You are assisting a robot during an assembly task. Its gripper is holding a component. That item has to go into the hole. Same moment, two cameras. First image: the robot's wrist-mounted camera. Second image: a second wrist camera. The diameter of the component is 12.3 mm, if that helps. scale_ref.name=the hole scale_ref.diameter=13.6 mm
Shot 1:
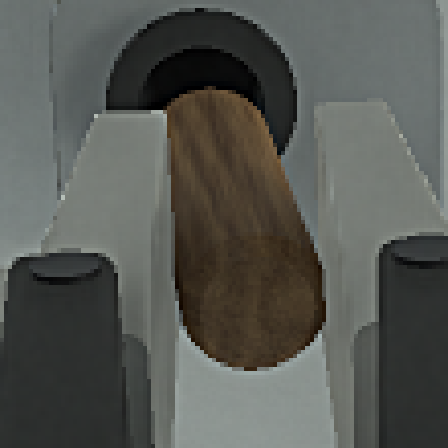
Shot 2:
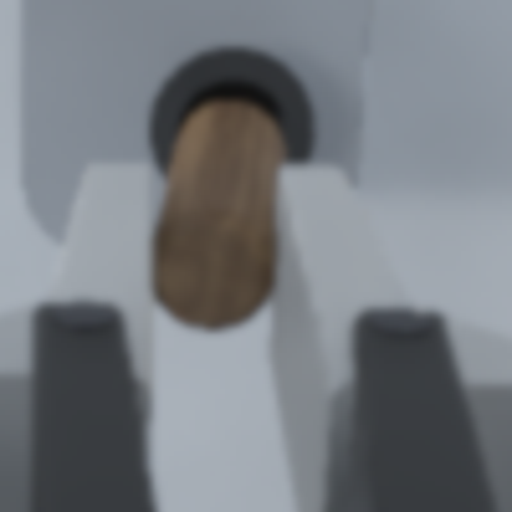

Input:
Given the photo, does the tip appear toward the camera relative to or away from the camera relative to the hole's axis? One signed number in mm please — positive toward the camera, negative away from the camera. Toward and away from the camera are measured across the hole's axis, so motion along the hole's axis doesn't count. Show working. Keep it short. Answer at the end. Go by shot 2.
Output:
Shot 2: tip at (230, 149), hole at (232, 132)
Shot 1: tip at (208, 141), hole at (201, 107)
Let g be the gap along the axis, d the offset away from shot 2's camera, and s the offset to the right in shot 2
s ≈ -0.6 mm
In shot 2 it looks 1.9 mm out along the axis: 0.27 g + 0.96 d + 0.01 s = 1.9
In shot 1 it looks 3.5 mm out along the axis: 0.32 g - 0.91 d + 0.27 s = 3.5
Solving: g = 9.5 mm, d = -0.7 mm
Answer: 0.7
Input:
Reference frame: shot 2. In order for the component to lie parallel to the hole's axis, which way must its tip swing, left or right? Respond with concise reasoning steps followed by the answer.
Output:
Tip at (230, 149)
30 mm back along its center line: (217, 233)
If it were straight, that would be at (246, 232)
The difference has a component of 28.9 px left
At about 10.08 px/mm, that's 28.9 / 10.08 = 2.9 mm
Its back end leans asin(2.9 / 30) = 6° that way, so its tip points right
Answer: left
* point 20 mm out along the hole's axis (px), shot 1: (200, 173)
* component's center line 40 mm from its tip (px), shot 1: (254, 298)
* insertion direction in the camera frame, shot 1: [0.03, -0.20, 0.98]
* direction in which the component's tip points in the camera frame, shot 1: [-0.07, -0.19, 0.98]
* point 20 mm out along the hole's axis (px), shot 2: (241, 180)
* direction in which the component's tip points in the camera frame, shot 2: [0.09, -0.31, 0.95]
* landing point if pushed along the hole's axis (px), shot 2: (226, 128)
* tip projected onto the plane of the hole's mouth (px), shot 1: (208, 111)
